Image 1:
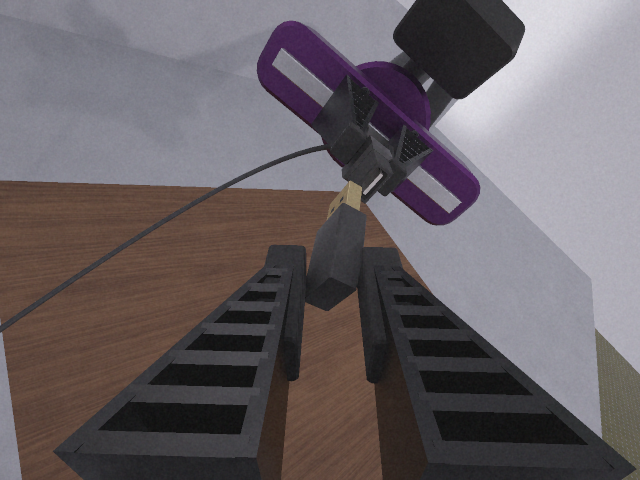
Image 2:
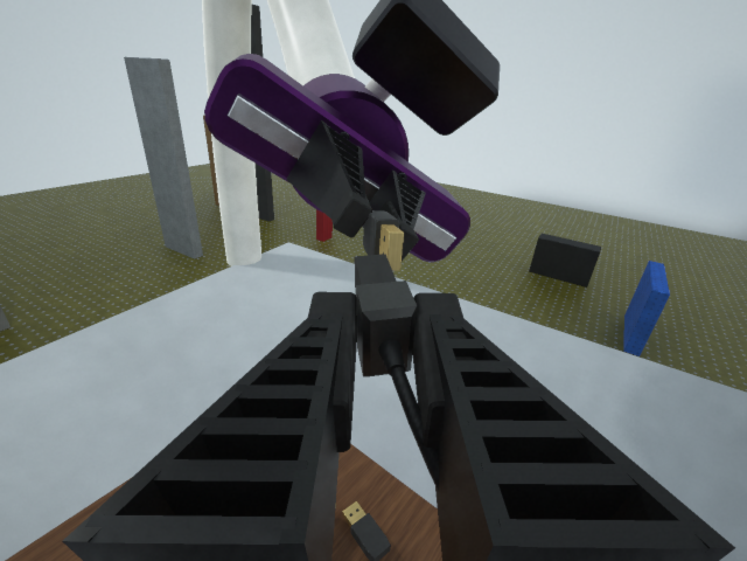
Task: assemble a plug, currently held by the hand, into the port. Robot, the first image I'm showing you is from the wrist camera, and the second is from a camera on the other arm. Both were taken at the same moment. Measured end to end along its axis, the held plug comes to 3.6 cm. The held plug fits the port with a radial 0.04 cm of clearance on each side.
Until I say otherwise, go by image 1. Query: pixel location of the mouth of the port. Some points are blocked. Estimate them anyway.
(371, 184)
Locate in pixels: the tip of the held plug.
(345, 195)
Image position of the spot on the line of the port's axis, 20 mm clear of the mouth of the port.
(378, 212)
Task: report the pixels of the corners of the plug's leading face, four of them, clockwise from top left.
(350, 179), (362, 187), (341, 210), (329, 204)
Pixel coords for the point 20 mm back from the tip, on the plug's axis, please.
(337, 244)
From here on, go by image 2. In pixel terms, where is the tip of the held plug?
(395, 251)
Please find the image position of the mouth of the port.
(369, 280)
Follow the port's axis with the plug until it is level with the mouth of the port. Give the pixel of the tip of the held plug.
(409, 284)
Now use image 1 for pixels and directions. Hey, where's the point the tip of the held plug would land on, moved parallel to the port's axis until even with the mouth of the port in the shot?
(343, 173)
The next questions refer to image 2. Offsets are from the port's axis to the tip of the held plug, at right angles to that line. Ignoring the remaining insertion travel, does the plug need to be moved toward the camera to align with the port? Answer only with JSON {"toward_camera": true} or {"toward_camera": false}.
{"toward_camera": true}
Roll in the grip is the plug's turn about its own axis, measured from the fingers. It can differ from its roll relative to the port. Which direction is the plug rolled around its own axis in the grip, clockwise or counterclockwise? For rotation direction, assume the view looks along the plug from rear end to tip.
clockwise
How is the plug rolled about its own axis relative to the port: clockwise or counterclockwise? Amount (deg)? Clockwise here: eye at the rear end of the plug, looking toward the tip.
6.2° counterclockwise
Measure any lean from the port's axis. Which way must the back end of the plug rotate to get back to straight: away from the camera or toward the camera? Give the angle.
Toward the camera, 14.1°
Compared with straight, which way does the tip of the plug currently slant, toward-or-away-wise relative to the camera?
Toward the camera
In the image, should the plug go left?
Yes
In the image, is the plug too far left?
No
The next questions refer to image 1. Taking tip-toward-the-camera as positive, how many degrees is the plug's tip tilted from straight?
10.8 degrees
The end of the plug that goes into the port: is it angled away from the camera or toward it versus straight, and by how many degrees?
Toward the camera, 10.8°
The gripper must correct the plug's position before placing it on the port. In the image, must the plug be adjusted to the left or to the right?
To the right
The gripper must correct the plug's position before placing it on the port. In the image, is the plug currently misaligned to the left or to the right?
To the left
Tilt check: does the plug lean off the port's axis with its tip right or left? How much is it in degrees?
10.8° right
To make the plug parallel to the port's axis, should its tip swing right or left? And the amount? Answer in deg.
10.8° left
